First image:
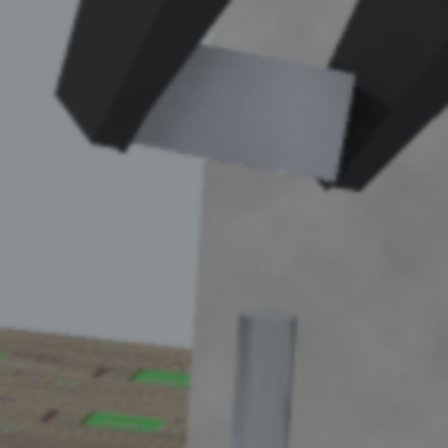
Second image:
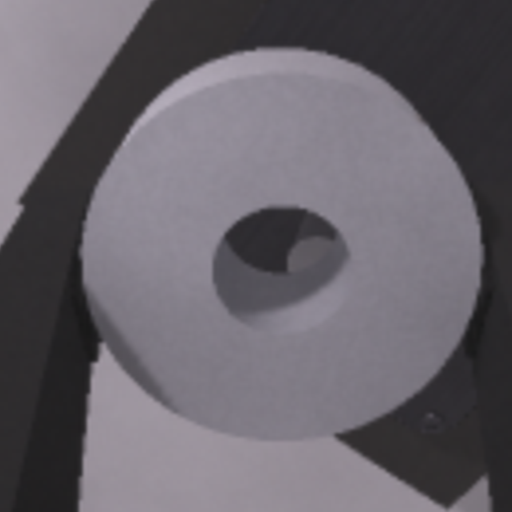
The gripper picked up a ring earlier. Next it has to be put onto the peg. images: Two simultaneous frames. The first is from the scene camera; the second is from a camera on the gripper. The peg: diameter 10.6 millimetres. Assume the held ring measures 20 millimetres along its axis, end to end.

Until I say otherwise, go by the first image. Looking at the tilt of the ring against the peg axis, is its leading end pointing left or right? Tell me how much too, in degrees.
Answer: 6.9 degrees left
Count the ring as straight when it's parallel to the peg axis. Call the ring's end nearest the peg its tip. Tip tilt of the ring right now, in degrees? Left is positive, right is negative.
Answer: +6.9°
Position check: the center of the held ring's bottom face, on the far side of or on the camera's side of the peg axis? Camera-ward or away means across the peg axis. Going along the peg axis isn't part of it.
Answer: Far side
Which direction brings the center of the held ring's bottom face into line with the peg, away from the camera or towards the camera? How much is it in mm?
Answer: 12.9 mm towards
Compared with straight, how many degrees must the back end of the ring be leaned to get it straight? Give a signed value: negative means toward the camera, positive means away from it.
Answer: -8.1°
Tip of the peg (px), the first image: [267, 314]
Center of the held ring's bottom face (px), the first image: [206, 156]
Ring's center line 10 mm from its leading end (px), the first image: [216, 103]
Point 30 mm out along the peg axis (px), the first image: [278, 150]
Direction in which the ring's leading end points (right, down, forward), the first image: [-0.19, 0.98, -0.03]
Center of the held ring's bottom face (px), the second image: [280, 218]
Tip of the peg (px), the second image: [317, 265]
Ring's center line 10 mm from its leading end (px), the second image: [281, 243]
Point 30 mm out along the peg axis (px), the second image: [289, 347]
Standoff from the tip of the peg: 26.0 mm
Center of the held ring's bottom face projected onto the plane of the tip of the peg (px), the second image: [306, 164]
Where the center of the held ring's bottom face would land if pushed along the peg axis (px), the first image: [197, 295]
